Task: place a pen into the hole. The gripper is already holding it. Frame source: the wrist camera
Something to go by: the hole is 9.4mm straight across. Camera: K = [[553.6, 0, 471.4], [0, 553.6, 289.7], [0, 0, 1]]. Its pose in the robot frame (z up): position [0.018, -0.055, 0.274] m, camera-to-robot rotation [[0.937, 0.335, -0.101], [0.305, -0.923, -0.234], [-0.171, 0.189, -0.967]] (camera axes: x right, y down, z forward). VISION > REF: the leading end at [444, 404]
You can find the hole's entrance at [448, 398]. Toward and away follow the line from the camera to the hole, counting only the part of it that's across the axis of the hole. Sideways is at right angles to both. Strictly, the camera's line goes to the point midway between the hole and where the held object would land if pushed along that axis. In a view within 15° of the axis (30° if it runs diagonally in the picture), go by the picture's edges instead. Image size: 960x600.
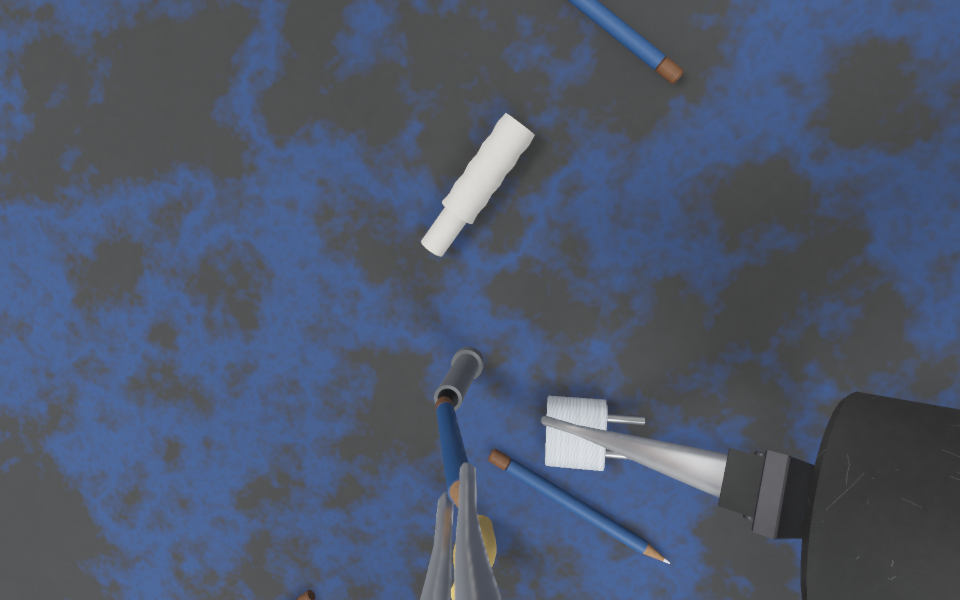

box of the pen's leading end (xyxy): [437, 398, 450, 410]
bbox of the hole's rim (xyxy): [437, 388, 458, 408]
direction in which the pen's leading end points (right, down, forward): [-0.10, -0.04, 0.99]
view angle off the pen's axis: 14°
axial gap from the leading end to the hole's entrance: 2.7 mm
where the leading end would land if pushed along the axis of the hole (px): [445, 402]
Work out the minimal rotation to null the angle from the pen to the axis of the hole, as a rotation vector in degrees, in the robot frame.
[13, -12, 0]
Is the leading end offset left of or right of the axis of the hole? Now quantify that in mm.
0.2 mm left
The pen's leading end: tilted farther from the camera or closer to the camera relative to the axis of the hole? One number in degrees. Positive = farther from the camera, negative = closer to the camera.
15
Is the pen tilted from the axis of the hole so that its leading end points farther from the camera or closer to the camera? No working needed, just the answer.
farther
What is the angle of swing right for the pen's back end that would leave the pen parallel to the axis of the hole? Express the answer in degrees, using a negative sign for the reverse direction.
-10
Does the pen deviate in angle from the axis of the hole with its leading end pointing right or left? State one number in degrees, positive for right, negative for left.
-10
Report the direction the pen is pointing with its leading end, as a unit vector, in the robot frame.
[-0.21, -0.22, -0.95]
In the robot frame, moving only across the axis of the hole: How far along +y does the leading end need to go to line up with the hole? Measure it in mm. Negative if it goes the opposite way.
1.9
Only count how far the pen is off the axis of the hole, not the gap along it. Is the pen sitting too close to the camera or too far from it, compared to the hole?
Too far
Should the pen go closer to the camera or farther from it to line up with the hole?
Closer
